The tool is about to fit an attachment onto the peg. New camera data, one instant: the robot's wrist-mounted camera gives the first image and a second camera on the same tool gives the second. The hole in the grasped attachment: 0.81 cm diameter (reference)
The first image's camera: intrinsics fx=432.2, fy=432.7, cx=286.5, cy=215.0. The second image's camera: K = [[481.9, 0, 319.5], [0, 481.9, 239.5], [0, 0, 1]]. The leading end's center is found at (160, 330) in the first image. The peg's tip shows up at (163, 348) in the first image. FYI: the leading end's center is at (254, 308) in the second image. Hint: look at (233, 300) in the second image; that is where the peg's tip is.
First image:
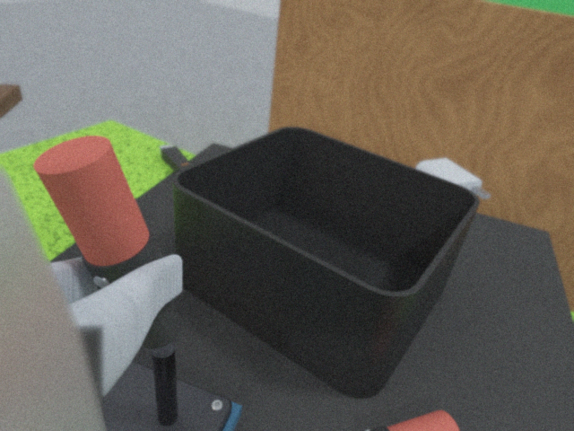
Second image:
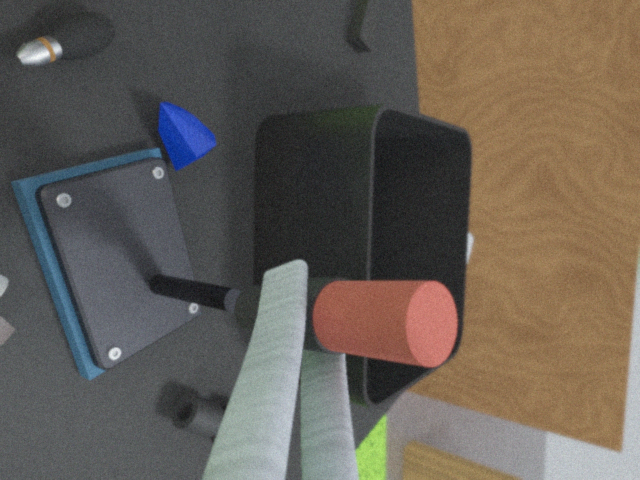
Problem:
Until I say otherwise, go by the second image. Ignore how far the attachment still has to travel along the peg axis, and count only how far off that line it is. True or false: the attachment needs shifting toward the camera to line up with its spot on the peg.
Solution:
False
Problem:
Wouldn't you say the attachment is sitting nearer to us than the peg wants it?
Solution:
Yes
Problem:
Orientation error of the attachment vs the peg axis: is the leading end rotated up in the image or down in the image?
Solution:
Down
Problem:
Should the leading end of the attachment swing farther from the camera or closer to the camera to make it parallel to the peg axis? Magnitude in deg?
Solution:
Closer, 14 degrees
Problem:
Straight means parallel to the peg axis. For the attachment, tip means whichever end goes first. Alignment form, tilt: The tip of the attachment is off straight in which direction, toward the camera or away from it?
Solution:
The tip is off straight by 14° away from the camera.
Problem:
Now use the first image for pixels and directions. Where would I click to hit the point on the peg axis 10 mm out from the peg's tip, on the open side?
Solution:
(161, 328)
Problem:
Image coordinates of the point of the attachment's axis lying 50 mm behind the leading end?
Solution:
(99, 207)
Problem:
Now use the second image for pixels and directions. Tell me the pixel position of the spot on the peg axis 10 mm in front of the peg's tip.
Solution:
(255, 305)
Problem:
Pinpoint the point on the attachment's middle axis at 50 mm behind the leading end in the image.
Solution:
(375, 318)
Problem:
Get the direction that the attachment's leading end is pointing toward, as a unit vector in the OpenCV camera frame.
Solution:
[-0.66, 0.06, 0.75]
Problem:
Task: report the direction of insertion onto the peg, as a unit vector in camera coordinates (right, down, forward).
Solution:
[-0.80, -0.08, 0.59]
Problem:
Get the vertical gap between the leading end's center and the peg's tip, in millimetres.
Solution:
11 mm
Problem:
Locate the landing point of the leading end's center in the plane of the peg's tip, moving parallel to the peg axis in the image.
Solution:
(230, 303)
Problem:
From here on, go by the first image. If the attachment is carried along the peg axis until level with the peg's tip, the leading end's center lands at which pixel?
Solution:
(161, 352)
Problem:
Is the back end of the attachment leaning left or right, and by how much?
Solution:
Left, 14°
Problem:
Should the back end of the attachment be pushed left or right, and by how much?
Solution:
Right, 14°
